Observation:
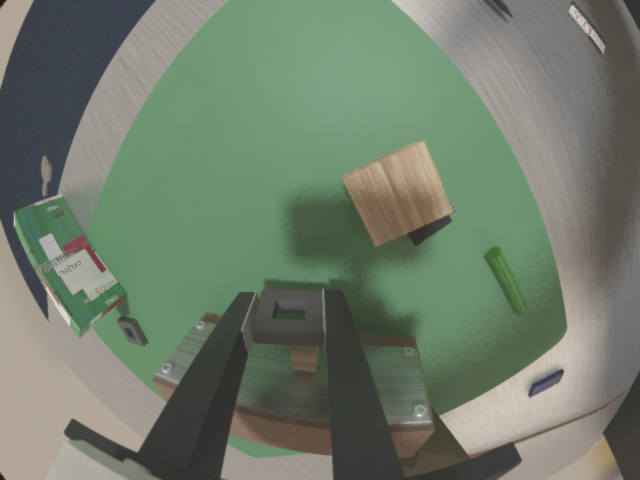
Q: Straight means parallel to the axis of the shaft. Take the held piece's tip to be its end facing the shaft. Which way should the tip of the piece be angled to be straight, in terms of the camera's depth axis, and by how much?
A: Toward the camera, 2°
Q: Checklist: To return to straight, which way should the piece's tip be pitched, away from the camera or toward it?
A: The tip should be pitched 2° toward the camera.
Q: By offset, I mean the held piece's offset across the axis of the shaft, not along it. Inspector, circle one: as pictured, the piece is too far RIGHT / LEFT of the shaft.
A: Left
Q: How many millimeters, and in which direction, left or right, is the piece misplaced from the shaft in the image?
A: 6 mm, left
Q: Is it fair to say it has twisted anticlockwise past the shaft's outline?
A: Yes
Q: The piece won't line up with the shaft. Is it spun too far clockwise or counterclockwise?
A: It's spun 8° too far counterclockwise.
